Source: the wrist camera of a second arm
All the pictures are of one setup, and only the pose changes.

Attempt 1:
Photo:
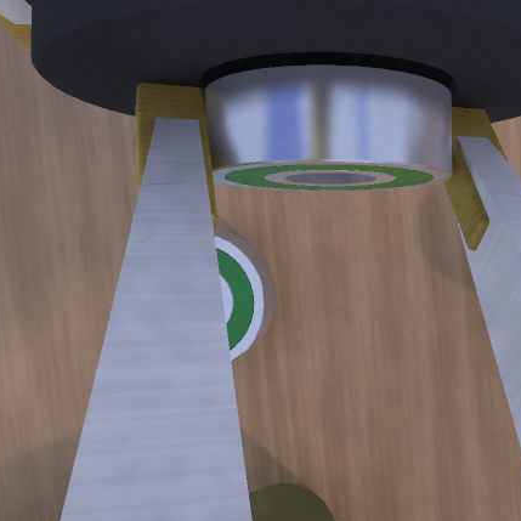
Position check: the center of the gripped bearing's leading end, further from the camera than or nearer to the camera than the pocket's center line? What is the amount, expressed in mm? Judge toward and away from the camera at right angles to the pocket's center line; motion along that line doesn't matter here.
0 mm
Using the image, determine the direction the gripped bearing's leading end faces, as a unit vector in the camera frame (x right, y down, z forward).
[-0.01, -1.00, 0.05]

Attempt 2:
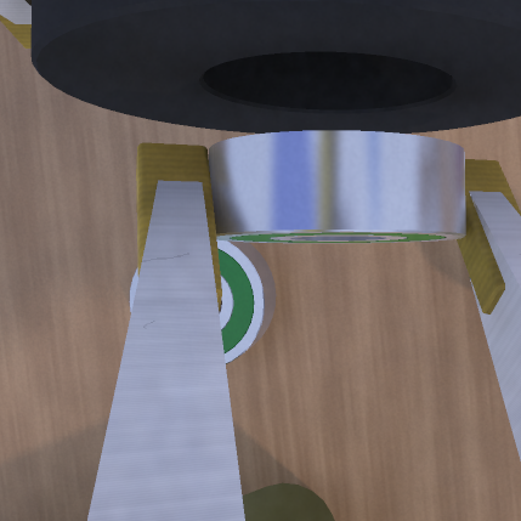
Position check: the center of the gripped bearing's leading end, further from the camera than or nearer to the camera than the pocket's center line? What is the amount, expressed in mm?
Nearer, 5 mm
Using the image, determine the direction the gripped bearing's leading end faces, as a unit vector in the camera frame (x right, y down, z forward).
[-0.01, -1.00, 0.05]

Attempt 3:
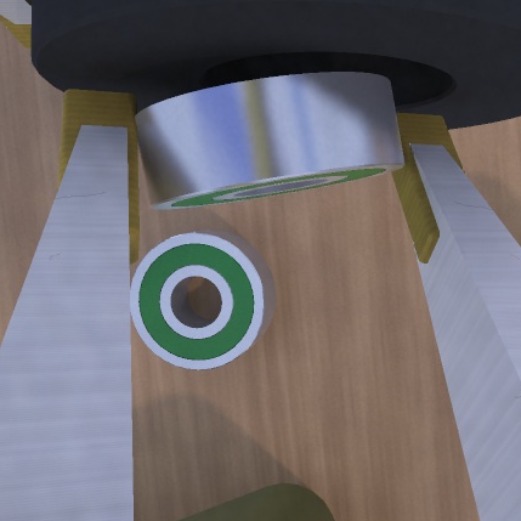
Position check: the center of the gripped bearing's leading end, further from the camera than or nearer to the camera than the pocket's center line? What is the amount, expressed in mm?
Nearer, 4 mm
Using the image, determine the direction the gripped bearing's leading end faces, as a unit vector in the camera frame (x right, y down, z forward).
[-0.17, -0.98, -0.02]

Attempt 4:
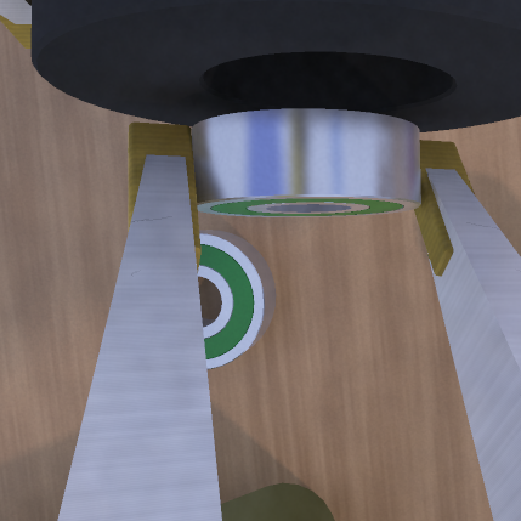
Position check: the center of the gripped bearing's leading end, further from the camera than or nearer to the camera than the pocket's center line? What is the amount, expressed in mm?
Further, 11 mm
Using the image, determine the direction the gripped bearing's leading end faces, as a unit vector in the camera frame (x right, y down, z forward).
[-0.02, -1.00, 0.06]

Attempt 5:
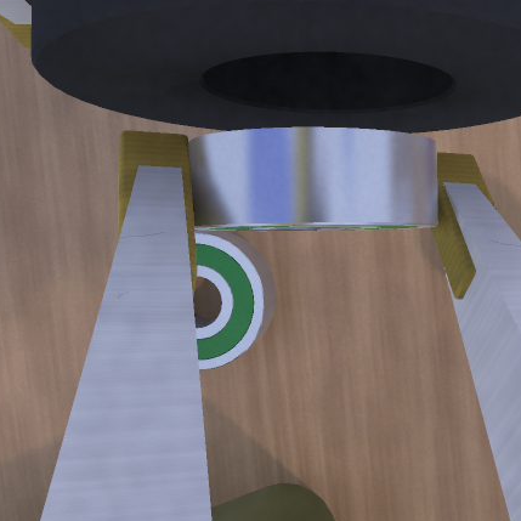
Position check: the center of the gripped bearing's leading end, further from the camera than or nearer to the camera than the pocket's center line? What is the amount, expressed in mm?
0 mm
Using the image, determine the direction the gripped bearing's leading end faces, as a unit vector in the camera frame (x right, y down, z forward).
[-0.01, -1.00, 0.02]
